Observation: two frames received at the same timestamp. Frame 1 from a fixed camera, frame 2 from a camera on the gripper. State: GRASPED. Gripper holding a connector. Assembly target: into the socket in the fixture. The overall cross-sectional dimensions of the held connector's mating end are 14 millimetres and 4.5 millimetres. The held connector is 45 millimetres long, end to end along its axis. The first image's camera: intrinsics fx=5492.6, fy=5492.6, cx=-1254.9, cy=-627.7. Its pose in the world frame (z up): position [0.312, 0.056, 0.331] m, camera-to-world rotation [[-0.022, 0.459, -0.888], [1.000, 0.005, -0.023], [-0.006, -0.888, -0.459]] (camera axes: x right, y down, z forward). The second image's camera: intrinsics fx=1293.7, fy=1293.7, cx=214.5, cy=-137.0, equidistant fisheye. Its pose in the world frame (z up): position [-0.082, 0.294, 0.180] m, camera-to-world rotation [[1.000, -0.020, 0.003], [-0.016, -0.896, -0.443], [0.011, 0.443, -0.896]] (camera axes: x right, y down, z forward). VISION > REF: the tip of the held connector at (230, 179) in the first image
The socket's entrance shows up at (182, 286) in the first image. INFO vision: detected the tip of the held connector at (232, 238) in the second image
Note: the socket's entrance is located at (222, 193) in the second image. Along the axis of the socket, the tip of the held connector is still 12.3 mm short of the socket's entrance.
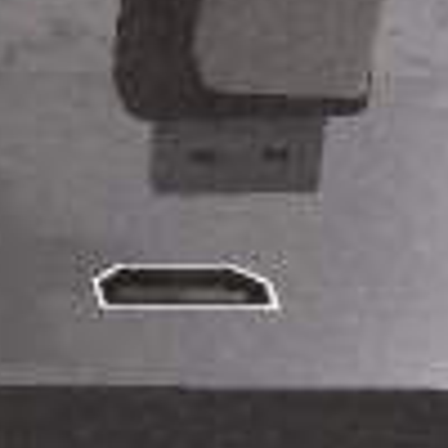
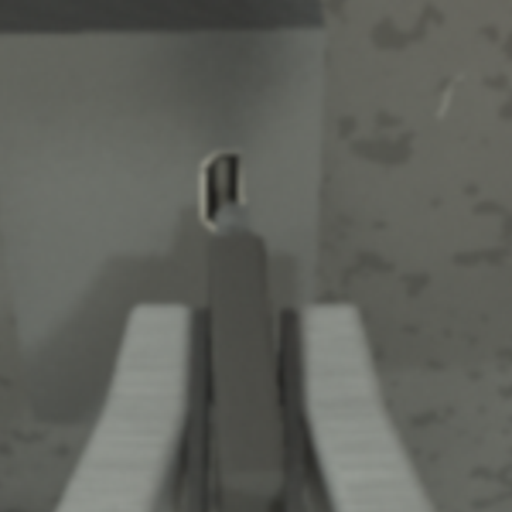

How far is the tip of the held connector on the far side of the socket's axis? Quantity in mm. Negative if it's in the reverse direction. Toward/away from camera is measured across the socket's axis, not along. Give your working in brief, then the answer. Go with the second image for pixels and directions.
The second image: leading end at (232, 238), socket at (222, 193)
The first image: leading end at (230, 179), socket at (182, 286)
Let g be the gap along the axis, d the offset away from the second image's camera, and s the offset to the right in the second image
s ≈ 1.2 mm
In the second image it looks 6.2 mm out along the axis: 0.65 g + 0.76 d = 6.2
In the first image it looks 9.7 mm out along the axis: 0.81 g - 0.17 d - 0.56 s = 9.7
Solving: g = 12.3 mm, d = -2.4 mm
Answer: -2.4
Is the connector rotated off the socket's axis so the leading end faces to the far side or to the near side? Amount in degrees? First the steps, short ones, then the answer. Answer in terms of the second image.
If it were straight, the connector would be seen about 43° from end-on
It's seen about 45° from end-on
Its rear end leans 45 - 43 = 2° to the far side, so its leading end points to the near side
Answer: near side, 2°
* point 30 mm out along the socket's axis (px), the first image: (223, 0)
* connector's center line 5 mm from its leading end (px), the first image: (235, 133)
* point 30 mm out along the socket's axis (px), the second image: (226, 346)
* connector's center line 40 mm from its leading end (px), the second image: (249, 481)
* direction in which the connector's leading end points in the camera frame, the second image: [-0.04, -0.48, 0.88]
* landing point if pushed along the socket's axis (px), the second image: (230, 180)
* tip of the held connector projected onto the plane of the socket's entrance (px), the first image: (213, 295)
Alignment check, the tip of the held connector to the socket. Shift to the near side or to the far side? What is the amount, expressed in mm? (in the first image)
far side, 0.4 mm
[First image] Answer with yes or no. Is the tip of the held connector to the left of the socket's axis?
no
